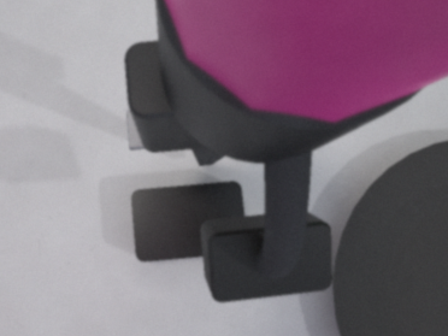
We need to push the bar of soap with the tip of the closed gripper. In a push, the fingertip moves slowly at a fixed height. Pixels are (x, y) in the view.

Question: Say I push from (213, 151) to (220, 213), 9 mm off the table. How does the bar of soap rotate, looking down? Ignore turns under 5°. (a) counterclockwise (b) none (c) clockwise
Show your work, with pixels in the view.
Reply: In the view, it goes mostly down.
The center of mass is at (188, 221).
The push's line passes right of the center of mass.
Pushing down, right of the center of mass, turns it clockwise.
Answer: c
